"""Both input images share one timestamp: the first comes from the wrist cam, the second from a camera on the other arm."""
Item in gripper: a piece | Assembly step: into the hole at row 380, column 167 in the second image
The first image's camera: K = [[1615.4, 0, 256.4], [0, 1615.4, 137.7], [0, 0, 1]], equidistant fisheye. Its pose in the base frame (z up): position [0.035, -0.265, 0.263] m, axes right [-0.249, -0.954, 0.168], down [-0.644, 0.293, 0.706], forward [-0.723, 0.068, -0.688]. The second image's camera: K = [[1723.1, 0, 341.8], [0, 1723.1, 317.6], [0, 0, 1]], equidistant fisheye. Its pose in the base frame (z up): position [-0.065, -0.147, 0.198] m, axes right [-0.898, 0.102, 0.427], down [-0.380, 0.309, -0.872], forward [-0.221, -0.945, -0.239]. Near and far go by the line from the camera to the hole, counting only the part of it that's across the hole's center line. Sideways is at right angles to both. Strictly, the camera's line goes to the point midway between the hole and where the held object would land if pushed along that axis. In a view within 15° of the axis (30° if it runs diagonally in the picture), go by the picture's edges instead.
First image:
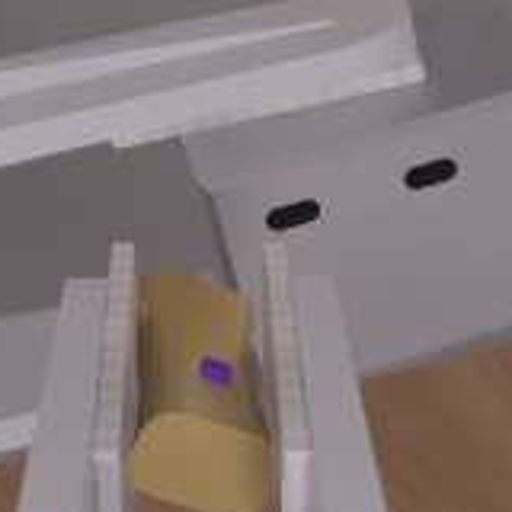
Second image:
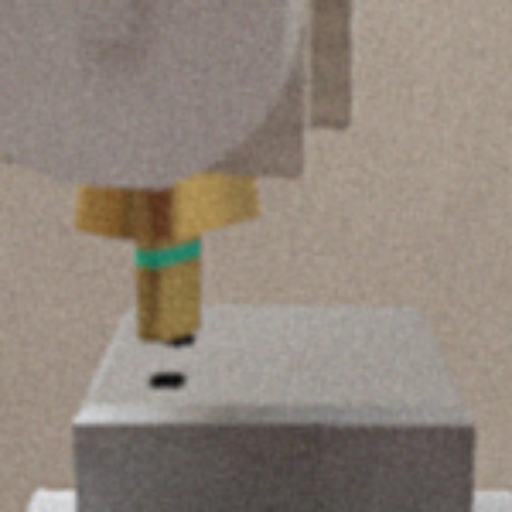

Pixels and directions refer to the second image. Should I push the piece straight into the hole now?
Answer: No. Swing the piece's rear end 5 degrees farther from the camera, pivoting on its tip. Roll it 37 degrees counterclockwise, as seen from its rear end. Move the piece 11.9 mm farther from the camera. Then push it straight in.
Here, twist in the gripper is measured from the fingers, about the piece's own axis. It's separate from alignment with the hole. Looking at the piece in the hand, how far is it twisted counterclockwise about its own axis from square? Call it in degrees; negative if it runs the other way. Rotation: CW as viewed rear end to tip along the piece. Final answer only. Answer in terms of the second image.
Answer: -23
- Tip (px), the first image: [184, 283]
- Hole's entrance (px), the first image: [293, 215]
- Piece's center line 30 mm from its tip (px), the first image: [205, 459]
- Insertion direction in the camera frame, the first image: [-0.18, -0.34, 0.92]
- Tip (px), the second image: [169, 334]
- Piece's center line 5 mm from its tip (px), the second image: [168, 252]
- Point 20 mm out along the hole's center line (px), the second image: [166, 81]
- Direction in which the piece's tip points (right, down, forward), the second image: [-0.02, 0.96, 0.27]
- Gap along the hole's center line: 5.5 mm
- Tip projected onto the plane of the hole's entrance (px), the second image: [170, 423]
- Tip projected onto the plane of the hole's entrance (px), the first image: [176, 258]
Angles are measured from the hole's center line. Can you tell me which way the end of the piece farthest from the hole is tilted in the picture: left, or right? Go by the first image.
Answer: Left
